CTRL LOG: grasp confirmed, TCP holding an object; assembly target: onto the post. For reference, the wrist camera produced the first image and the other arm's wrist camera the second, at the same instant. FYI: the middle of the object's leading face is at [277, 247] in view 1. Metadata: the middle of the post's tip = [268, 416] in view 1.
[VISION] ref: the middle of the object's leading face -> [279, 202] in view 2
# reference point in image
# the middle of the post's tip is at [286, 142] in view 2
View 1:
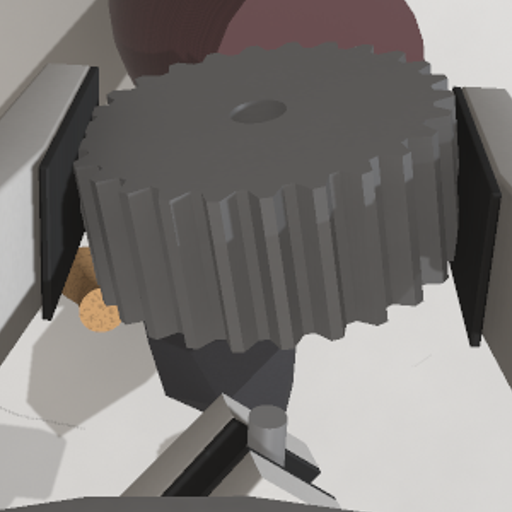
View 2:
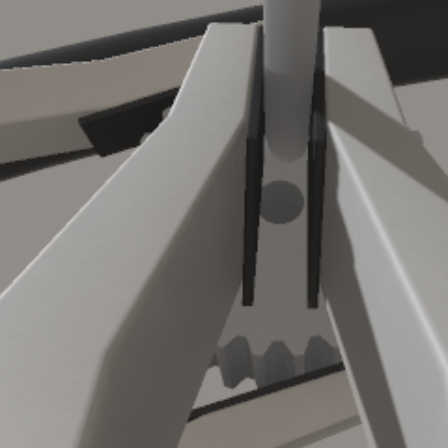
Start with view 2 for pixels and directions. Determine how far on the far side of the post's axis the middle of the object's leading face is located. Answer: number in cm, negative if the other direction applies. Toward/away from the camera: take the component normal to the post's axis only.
-0.04

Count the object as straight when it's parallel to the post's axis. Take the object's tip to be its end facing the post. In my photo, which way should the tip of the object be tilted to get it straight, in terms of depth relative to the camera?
Toward the camera

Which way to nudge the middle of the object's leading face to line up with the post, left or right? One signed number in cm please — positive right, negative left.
+0.06
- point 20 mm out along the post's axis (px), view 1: [276, 288]
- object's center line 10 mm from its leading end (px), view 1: [267, 175]
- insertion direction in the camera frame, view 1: [-0.04, 0.89, 0.46]
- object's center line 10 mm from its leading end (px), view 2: [282, 231]
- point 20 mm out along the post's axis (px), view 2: [284, 187]
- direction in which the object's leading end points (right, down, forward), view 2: [-0.05, -0.45, -0.89]
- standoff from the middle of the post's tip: 2.62 cm
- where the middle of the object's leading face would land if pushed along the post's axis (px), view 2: [281, 145]
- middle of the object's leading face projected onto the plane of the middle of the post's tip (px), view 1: [266, 419]

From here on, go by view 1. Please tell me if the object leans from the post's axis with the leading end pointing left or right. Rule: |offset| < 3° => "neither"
right

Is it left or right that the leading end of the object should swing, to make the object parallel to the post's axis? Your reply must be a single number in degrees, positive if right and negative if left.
-10.4
